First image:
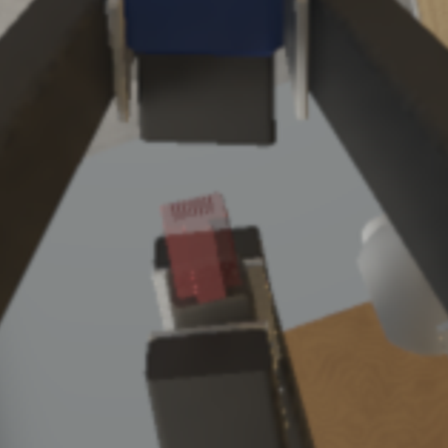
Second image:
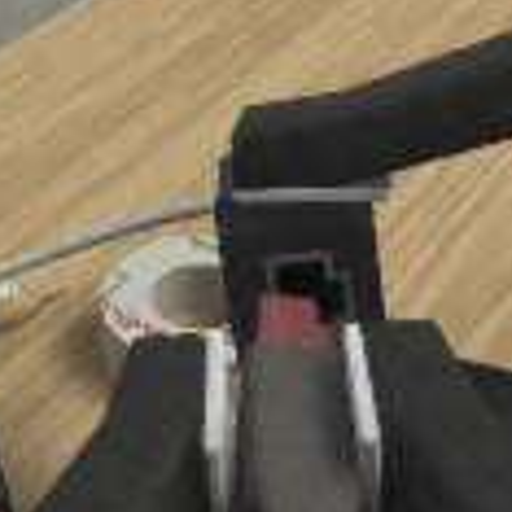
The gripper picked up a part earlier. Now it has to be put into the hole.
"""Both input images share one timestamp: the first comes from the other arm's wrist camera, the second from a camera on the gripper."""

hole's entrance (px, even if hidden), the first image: x=210, y=105
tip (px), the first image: x=193, y=209
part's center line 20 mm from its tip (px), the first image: x=211, y=301
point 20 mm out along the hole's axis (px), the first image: x=214, y=206
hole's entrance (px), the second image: x=304, y=302
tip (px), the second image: x=283, y=336
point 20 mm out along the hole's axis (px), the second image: x=309, y=354
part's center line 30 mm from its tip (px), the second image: x=293, y=475
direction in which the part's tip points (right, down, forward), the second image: [0.05, -0.32, 0.94]
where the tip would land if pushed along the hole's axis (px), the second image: x=279, y=277
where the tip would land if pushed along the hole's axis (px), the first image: x=187, y=95
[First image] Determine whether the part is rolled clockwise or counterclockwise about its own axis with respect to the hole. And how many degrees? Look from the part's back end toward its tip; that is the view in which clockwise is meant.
clockwise, 14°
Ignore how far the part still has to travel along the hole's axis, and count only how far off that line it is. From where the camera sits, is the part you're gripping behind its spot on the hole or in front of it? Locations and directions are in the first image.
Behind
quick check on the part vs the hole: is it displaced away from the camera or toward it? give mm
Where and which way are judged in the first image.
away from the camera, 3.3 mm
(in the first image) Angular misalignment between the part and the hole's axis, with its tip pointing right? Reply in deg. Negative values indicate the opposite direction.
-7
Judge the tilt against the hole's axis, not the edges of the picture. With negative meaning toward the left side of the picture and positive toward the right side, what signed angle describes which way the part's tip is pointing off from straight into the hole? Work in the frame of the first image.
-7°
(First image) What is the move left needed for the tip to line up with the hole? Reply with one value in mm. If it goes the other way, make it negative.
-3.8
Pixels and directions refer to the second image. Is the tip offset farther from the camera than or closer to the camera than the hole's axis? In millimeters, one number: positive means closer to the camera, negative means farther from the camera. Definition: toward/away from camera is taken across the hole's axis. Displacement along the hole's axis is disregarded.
3.9
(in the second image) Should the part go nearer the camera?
No
